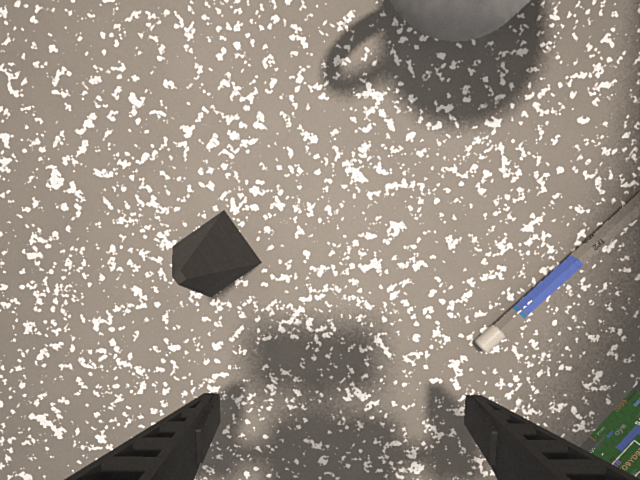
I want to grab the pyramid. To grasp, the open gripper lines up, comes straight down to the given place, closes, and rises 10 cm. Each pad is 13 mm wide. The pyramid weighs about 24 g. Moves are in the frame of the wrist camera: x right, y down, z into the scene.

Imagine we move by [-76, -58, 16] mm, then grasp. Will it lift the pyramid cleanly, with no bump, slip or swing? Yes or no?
Yes

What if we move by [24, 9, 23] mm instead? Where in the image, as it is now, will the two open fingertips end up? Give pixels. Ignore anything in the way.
[282, 404] and [494, 405]

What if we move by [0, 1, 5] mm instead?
[223, 405] and [460, 406]

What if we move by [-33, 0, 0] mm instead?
[141, 406] and [385, 408]

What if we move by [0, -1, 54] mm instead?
[246, 362] and [426, 363]
